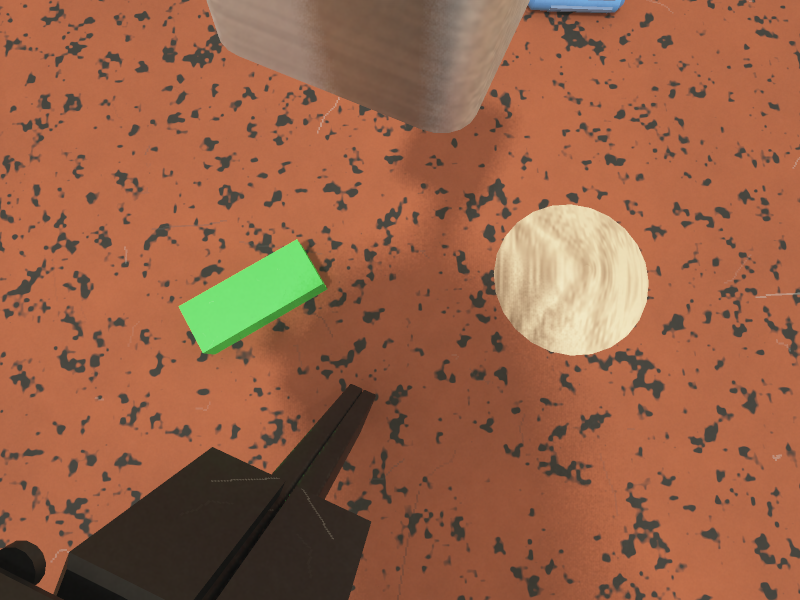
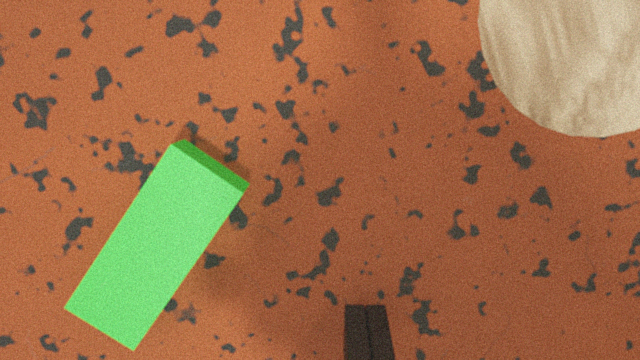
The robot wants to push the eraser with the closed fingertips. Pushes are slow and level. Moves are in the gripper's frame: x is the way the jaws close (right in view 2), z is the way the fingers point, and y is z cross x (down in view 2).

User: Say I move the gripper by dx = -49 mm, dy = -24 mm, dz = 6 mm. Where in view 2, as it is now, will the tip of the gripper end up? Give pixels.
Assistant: (171, 237)

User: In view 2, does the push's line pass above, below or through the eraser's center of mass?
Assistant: Above it

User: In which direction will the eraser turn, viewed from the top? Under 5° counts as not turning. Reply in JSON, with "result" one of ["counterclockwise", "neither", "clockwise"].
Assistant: {"result": "counterclockwise"}

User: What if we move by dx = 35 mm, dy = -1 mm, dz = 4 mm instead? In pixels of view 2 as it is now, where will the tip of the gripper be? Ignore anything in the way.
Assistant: (491, 314)

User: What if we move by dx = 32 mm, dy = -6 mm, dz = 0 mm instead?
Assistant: (490, 309)
